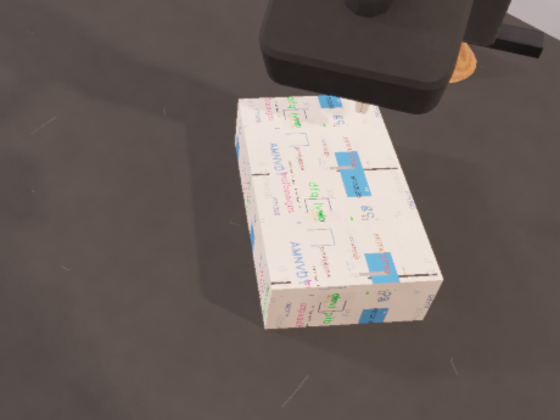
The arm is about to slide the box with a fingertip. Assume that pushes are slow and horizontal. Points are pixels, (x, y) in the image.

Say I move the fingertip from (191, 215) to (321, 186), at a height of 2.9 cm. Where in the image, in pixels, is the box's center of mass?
(323, 201)

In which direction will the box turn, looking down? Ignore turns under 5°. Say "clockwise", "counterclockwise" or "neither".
neither
